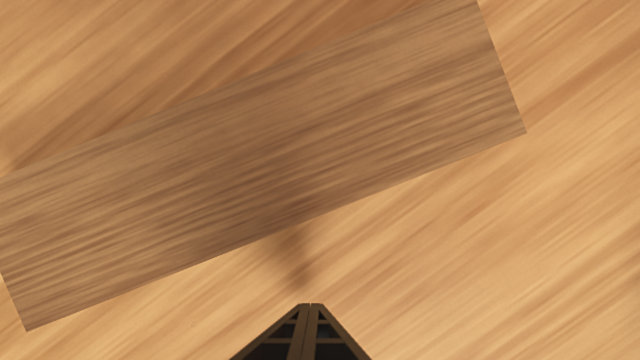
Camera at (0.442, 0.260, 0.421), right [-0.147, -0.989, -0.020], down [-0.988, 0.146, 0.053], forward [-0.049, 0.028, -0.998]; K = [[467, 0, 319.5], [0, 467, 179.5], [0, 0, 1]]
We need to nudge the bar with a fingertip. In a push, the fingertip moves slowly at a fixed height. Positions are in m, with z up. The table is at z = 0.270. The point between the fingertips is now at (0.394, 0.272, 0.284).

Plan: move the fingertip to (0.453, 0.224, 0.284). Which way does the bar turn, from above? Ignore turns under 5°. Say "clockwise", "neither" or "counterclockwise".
counterclockwise

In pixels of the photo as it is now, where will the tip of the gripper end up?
(445, 100)

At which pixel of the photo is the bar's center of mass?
(249, 162)

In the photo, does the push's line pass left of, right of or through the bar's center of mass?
Right of it
